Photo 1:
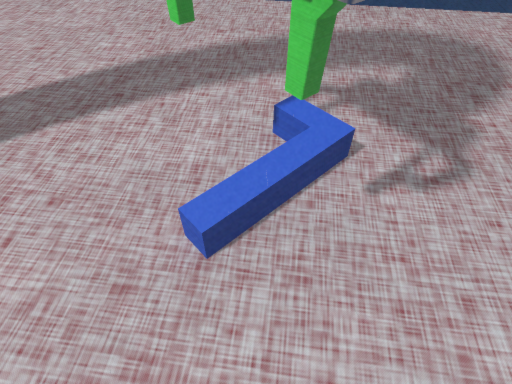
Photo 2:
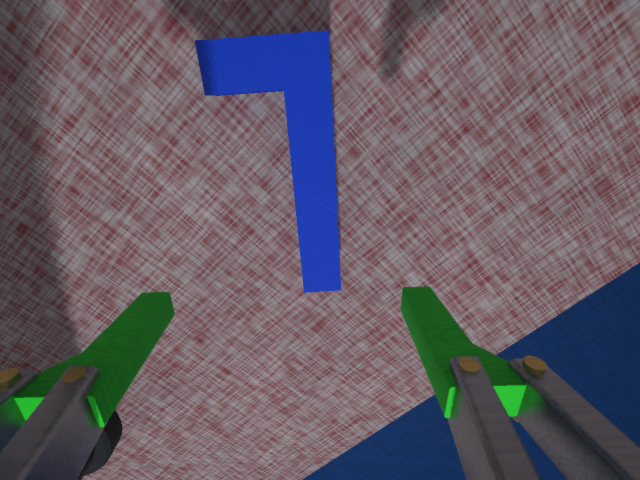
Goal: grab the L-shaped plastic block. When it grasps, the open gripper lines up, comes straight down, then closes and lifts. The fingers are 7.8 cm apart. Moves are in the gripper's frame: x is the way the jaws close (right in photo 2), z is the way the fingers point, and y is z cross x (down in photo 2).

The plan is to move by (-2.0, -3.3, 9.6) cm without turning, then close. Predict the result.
A finger hits the L-shaped plastic block on the way in.

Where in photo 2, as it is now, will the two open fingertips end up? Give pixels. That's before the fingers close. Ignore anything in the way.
(191, 157) and (329, 155)

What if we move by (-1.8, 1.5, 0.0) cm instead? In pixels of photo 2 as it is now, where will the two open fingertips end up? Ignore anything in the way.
(130, 340) and (348, 335)
